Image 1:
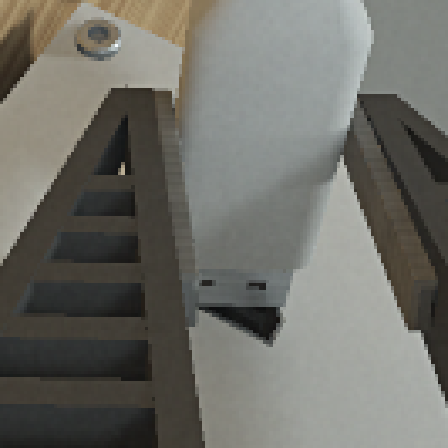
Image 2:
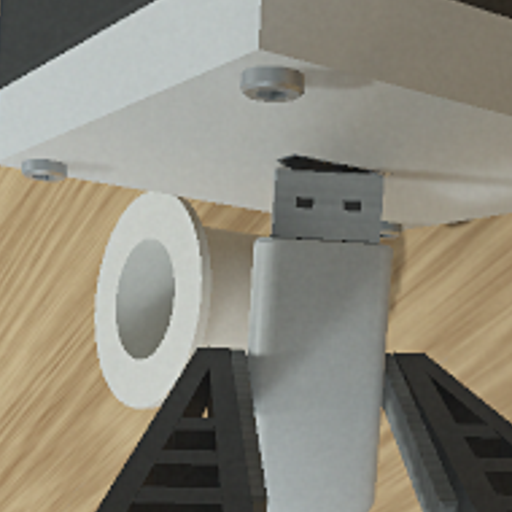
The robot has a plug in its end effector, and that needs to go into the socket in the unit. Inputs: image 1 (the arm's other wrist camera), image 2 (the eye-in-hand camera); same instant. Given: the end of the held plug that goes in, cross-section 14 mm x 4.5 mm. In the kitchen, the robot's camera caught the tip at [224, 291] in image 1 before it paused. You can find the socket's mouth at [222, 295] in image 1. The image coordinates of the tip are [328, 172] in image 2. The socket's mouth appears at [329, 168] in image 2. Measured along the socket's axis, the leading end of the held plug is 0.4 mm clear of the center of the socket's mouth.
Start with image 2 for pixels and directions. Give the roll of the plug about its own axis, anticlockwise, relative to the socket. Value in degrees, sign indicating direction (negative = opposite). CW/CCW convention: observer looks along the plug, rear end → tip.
29
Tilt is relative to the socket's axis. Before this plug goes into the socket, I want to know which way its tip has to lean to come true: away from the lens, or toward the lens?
Away from the lens
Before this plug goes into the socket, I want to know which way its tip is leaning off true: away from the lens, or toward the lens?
Toward the lens
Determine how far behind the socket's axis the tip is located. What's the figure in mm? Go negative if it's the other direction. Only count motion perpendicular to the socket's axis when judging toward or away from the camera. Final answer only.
0.2
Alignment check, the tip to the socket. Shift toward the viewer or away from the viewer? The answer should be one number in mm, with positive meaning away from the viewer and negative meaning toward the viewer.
-0.2
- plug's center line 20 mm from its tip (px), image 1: [247, 177]
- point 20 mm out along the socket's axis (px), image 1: [248, 201]
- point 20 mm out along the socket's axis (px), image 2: [321, 321]
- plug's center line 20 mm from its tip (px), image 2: [317, 325]
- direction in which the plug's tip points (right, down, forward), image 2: [0.06, -1.00, -0.08]
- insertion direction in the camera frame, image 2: [0.06, -1.00, 0.06]
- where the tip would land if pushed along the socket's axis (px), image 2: [328, 168]
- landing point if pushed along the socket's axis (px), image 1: [223, 293]
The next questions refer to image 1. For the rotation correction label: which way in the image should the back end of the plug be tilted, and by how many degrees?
Right, 2°
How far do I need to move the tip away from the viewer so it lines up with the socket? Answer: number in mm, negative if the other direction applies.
-0.3
